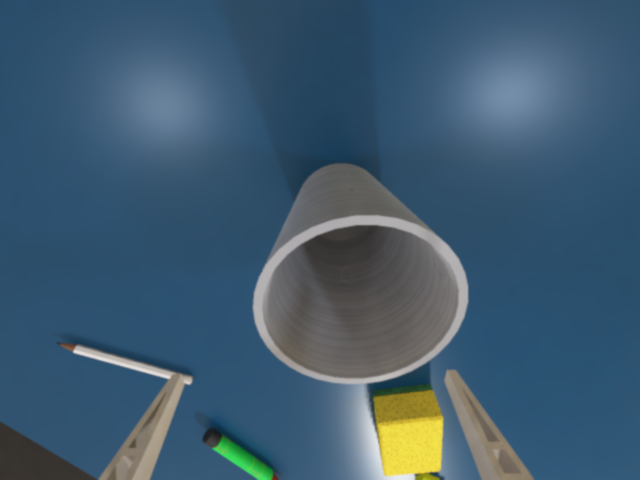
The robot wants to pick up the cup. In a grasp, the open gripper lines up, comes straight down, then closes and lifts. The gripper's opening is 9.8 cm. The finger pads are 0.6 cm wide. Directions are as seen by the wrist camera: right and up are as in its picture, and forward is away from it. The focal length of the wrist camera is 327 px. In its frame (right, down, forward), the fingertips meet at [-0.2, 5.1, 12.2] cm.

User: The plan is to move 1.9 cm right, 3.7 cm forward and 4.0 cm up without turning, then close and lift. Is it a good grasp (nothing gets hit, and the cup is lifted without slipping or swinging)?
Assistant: Yes.
